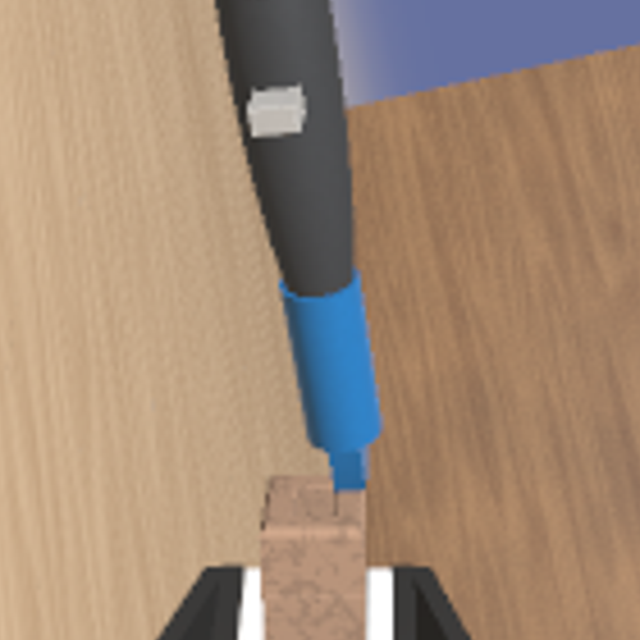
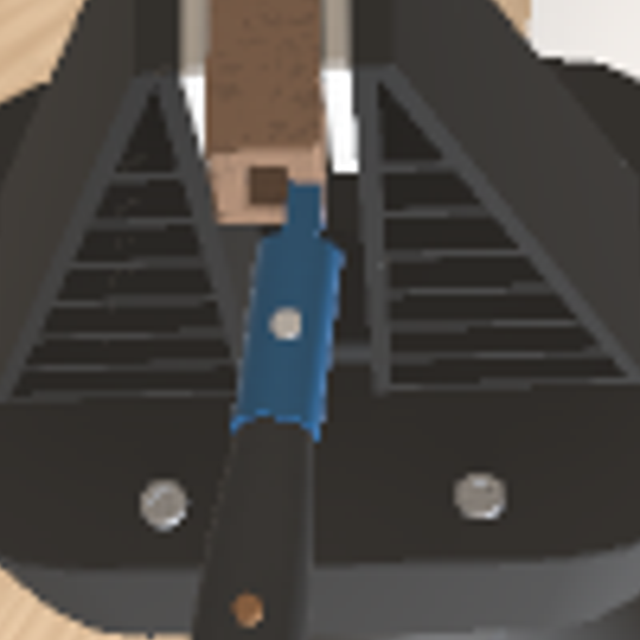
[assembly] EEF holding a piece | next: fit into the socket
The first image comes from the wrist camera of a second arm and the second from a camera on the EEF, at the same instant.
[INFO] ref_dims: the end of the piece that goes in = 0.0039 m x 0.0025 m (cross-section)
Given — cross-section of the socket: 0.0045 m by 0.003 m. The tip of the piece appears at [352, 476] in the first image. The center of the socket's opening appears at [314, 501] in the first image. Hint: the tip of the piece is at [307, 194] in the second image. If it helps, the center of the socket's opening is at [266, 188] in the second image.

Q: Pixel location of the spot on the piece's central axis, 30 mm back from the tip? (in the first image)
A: [292, 118]
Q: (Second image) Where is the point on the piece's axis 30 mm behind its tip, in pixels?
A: [251, 612]
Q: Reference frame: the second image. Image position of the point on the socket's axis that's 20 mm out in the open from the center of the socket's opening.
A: [262, 438]
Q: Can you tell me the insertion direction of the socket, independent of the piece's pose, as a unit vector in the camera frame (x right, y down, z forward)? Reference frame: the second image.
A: [0.01, -0.87, 0.50]
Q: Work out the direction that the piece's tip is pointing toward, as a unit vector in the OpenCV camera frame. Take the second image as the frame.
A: [0.12, -0.93, 0.36]
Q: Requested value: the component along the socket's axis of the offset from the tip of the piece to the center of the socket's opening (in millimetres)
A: 1.5 mm
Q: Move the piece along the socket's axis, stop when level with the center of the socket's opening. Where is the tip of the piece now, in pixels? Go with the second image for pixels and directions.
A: [307, 176]
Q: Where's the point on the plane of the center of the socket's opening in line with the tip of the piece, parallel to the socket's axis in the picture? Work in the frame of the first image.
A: [352, 494]
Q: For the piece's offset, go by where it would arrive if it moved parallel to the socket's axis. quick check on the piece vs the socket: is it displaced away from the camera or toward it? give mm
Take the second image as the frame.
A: toward the camera, 1.4 mm
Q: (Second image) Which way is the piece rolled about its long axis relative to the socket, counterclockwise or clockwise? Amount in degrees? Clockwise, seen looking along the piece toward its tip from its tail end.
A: Can't tell exactly from this view: somewhere between 29.0° clockwise and 14.0° counterclockwise. A closer look or another angle would help.
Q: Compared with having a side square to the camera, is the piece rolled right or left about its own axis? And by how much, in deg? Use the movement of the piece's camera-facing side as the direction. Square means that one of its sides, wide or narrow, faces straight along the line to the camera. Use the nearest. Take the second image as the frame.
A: Can't tell exactly from this view: probably between 20.0° left and 25.0° right. I'd look again from closer, or from another side.
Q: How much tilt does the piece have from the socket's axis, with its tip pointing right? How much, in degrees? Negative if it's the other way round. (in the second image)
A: 6.6
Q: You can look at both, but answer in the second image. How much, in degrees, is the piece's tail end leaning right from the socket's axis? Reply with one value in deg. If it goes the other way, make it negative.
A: -6.6
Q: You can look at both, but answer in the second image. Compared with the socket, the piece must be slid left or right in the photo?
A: Left
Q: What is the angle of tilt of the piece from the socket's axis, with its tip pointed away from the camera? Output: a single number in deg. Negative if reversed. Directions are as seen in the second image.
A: -8.7
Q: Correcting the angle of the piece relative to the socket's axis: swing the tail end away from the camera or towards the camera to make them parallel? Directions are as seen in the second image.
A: Towards
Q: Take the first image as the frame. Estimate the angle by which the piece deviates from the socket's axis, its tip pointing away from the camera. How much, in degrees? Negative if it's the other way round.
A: 7.9
